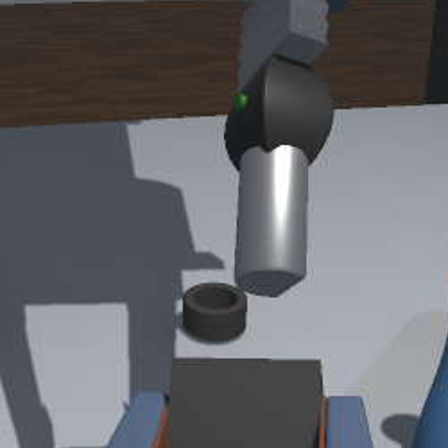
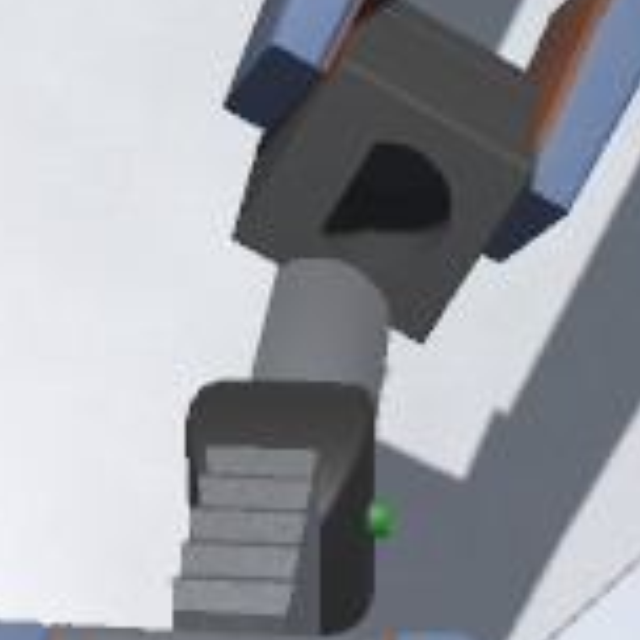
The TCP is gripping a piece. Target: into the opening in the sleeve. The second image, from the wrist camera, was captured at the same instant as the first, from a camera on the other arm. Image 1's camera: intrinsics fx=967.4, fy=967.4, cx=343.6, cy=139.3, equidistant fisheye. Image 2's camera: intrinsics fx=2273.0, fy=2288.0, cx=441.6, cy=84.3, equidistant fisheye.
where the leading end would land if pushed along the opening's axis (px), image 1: [269, 385]
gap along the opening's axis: 18.1 mm
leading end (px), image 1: [272, 284]
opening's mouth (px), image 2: [382, 206]
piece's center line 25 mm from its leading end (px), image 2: [292, 454]
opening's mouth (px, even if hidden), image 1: [252, 376]
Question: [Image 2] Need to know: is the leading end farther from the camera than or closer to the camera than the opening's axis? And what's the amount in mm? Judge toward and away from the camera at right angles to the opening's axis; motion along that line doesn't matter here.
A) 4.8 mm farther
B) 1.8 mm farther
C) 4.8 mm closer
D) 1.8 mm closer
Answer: A
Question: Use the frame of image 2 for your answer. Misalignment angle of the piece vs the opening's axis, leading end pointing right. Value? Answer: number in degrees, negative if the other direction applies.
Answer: 1
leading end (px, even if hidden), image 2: [319, 319]
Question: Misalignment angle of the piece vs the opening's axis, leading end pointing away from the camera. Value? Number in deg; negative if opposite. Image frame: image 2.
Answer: -2
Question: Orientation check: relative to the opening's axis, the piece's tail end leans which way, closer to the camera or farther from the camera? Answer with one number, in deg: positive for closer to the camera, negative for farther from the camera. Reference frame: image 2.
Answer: -2
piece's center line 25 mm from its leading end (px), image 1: [276, 158]
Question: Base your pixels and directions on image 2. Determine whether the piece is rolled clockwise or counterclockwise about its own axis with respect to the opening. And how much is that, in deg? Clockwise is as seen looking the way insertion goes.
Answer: 30° counterclockwise
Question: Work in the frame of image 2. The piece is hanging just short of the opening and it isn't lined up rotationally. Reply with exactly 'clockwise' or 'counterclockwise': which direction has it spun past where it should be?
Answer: counterclockwise
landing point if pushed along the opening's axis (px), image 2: [332, 243]
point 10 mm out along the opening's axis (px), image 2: [377, 246]
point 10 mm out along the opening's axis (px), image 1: [254, 317]
